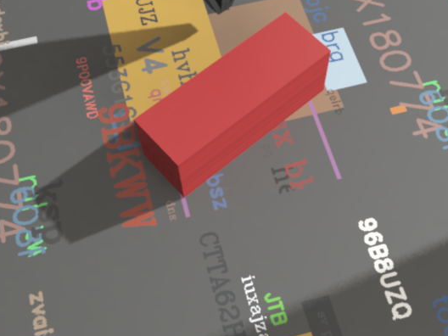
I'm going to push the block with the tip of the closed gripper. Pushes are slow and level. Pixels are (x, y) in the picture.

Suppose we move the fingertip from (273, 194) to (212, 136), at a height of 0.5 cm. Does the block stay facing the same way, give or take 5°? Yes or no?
No
